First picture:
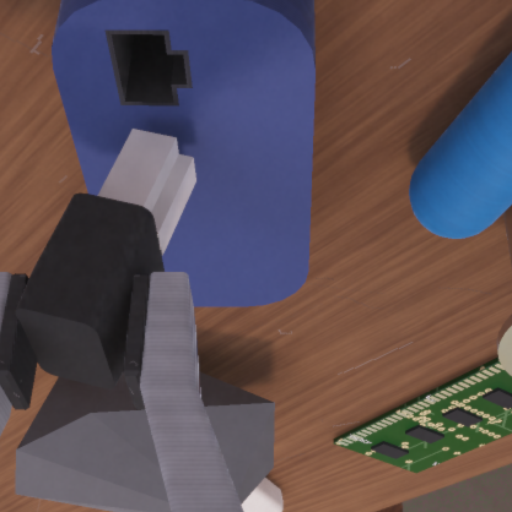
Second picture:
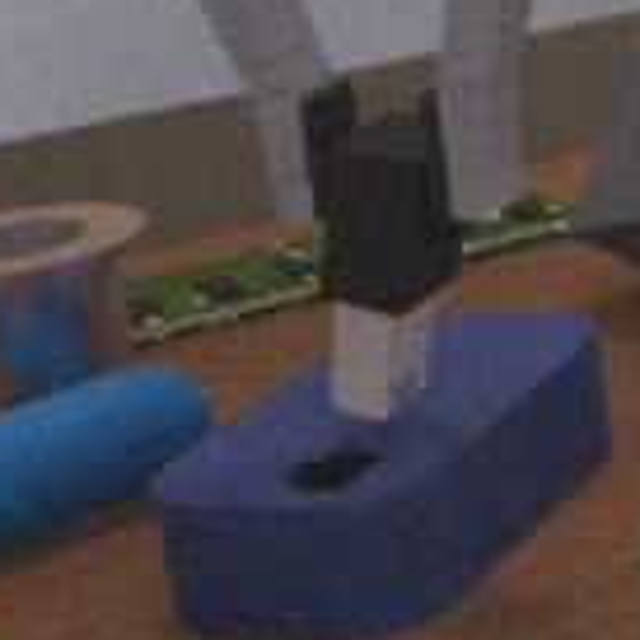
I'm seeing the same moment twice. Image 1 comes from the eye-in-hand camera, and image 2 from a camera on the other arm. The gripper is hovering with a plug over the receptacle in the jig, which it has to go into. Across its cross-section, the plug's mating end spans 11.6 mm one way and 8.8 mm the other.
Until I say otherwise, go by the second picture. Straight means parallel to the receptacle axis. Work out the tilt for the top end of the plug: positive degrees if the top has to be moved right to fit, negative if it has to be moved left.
-13°
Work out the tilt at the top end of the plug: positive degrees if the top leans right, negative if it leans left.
+13°
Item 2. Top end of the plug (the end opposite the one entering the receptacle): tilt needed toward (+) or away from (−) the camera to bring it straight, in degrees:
-9°
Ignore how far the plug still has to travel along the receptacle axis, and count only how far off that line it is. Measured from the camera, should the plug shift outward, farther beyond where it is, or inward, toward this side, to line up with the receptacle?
Inward
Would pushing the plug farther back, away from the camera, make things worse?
Yes
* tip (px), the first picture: (160, 160)
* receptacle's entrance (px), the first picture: (143, 69)
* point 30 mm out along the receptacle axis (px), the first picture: (121, 244)
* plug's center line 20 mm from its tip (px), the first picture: (109, 265)
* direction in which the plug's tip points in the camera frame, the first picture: [0.27, -0.81, 0.52]
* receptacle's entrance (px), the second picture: (337, 470)
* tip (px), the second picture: (378, 398)
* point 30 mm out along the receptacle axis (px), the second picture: (296, 226)
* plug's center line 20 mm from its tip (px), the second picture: (393, 247)
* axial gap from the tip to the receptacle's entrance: 4 mm
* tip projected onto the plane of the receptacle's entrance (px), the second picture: (383, 428)
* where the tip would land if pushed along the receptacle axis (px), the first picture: (162, 140)
